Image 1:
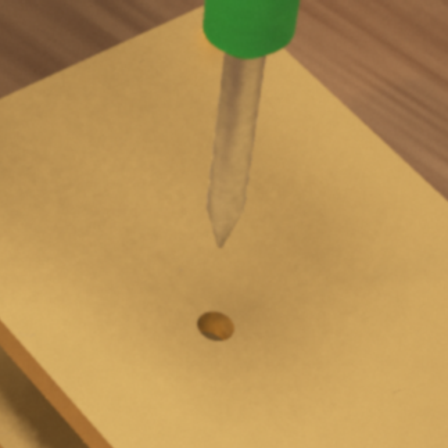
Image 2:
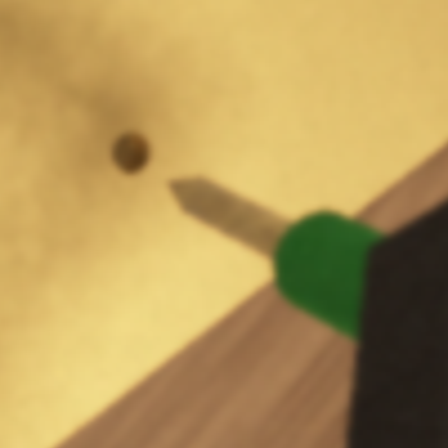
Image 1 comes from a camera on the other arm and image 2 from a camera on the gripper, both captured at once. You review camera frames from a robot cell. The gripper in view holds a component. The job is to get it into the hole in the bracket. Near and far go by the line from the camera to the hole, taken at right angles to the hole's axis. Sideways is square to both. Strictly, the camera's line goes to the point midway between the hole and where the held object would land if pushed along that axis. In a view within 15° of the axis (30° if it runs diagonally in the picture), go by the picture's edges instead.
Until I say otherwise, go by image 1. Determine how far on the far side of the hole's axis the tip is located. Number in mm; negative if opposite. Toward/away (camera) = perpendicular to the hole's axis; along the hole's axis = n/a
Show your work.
Image 1: tip at x=220, y=246, hole at x=215, y=326
Image 2: tip at x=170, y=182, hole at x=131, y=153
Let g be the gap along the axis, d the offset away from image 1's camera, and s the offset to the right in image 1
s ≈ -3.0 mm
In image 1 it looks 8.9 mm out along the axis: 0.66 g + 0.75 d + 0.01 s = 8.9
In image 2 it looks 4.4 mm out along the axis: 0.45 g - 0.85 d + 0.27 s = 4.4
Solving: g = 12.8 mm, d = 0.6 mm
=> 0.6
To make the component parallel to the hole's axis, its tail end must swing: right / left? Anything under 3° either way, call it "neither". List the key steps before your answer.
Tip at x=220, y=246
30 mm back along its center line: x=246, y=44
If it were straight, that would be at x=292, y=55
The difference has a component of 46.5 px left
At about 9.68 px/mm, that's 46.5 / 9.68 = 4.8 mm
Its tail end leans asin(4.8 / 30) = 9° that way, so its tip points right
=> right
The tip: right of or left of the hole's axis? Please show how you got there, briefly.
Tip at x=220, y=246, hole at x=215, y=326
Gap along the axis ≈ 12.8 mm
Pushed straight in, it lands at x=194, y=313
Its miss has a component of 23.9 px left
Scale that way ≈ 8.08 px/mm
Offset = 23.9 / 8.08 = 3.0 mm
=> left
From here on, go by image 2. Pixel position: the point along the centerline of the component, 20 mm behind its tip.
x=256, y=227
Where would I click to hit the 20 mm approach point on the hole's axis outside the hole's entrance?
x=221, y=163
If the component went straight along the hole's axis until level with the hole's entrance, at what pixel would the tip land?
x=114, y=174
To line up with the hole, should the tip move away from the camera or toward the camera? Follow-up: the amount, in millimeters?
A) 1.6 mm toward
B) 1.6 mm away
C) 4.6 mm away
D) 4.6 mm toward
B
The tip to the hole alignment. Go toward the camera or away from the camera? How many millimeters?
1.6 mm away
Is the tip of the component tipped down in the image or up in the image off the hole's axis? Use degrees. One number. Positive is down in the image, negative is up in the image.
-9
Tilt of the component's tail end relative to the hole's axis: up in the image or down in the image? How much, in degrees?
9° down
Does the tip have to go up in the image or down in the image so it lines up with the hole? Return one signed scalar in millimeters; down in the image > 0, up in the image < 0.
-2.6
